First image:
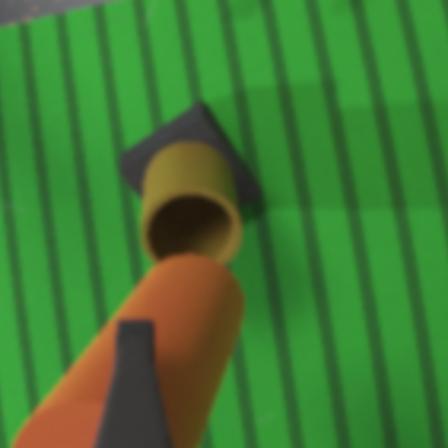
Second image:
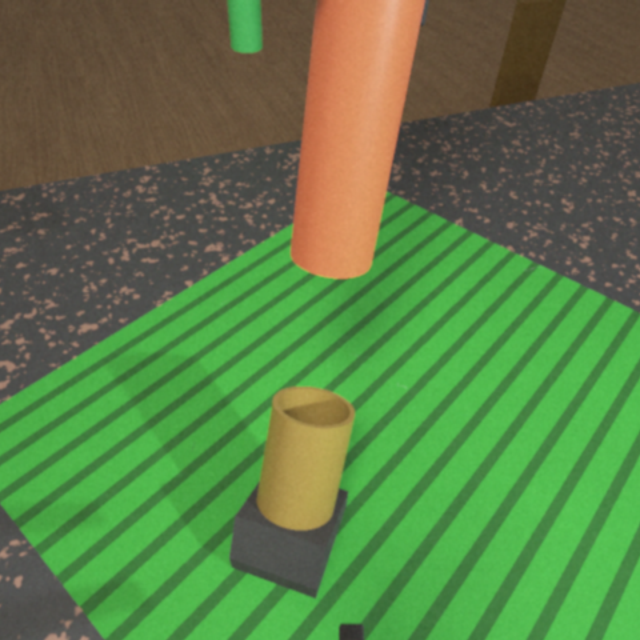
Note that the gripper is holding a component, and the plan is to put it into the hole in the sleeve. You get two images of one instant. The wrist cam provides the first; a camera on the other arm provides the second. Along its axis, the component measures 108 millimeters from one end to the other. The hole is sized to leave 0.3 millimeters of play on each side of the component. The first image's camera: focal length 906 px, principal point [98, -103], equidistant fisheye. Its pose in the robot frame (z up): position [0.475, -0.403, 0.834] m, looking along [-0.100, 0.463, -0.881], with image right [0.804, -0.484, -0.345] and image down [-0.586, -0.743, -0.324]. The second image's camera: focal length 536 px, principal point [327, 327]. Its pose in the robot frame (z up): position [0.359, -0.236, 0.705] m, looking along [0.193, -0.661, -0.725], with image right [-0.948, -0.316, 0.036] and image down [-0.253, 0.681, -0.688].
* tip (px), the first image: [191, 306]
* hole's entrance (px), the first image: [191, 234]
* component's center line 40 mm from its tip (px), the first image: [165, 353]
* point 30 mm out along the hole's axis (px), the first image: [192, 271]
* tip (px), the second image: [330, 257]
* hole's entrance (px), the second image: [314, 406]
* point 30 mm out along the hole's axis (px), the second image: [326, 342]
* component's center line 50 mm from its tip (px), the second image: [351, 122]
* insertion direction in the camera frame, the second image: [-0.18, 0.92, 0.34]
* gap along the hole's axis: 67.2 mm
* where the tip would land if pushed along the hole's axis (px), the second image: [302, 410]
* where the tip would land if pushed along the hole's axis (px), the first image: [188, 216]

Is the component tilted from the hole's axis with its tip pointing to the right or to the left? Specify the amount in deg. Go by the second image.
right, 1 degree

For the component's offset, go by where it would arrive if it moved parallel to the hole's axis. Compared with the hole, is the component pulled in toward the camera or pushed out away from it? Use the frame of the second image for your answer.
Pulled in

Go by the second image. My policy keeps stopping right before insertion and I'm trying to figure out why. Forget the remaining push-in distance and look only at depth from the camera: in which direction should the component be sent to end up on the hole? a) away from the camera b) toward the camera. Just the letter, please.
a

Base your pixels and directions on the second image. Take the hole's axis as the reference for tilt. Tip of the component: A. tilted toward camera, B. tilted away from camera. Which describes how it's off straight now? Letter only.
B
